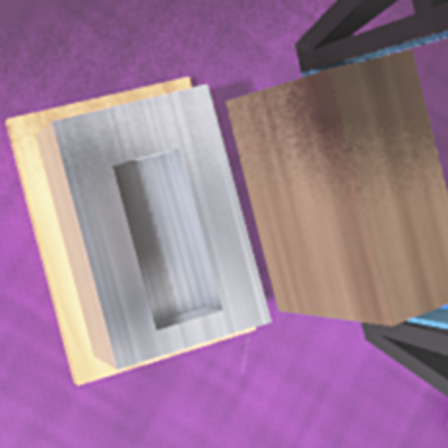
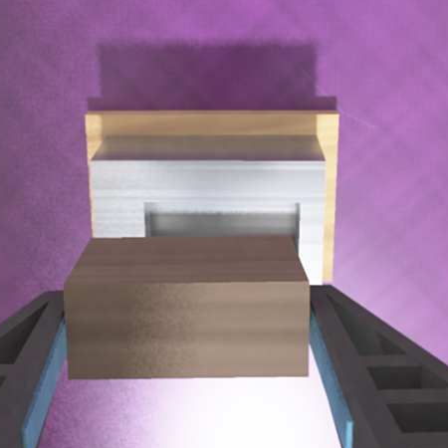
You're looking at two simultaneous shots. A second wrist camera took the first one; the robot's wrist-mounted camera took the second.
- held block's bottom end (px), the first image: [288, 195]
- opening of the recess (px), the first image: [168, 238]
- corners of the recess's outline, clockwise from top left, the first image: [112, 164], [179, 147], [222, 310], [156, 330]
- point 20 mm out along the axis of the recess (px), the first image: [202, 236]
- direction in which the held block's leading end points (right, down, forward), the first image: [-0.36, 0.06, 0.93]
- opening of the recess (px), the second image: [221, 233]
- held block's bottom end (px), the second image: [191, 275]
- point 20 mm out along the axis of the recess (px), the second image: [219, 272]
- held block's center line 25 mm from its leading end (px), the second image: [187, 331]
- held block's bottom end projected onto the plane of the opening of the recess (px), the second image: [202, 197]
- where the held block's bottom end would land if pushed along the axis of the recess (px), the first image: [201, 208]
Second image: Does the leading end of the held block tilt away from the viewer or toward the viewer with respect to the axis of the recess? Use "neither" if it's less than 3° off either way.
away
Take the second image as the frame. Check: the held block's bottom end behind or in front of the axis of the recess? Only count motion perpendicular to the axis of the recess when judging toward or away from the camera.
in front
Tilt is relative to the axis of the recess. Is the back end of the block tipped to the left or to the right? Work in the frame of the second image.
right
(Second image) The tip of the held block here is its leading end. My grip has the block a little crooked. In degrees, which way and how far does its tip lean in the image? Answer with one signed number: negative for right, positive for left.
2°
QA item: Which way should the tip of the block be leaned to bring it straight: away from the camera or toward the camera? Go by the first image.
The tip should be leaned 8° away from the camera.
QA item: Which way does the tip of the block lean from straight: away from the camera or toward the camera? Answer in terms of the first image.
The tip leans 8° toward the camera.
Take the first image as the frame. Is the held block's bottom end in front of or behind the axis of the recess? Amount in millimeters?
behind, 7.8 mm
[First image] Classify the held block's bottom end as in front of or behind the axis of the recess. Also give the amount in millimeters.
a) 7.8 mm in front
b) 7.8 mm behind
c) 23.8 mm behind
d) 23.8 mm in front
b
